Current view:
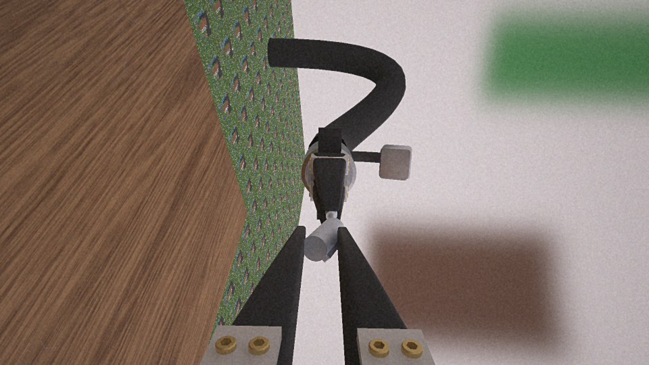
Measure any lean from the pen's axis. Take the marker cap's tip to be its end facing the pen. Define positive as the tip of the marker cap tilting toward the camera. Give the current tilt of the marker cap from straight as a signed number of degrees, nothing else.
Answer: -5

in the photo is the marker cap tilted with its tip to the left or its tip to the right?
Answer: right

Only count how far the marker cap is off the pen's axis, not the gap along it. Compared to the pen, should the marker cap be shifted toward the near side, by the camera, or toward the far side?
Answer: Toward the far side, 4.9 mm.

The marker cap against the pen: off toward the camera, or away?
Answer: toward the camera

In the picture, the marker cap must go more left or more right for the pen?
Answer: More left

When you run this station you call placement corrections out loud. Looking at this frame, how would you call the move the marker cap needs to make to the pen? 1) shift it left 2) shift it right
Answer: 1

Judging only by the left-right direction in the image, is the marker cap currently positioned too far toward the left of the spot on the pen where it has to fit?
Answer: No
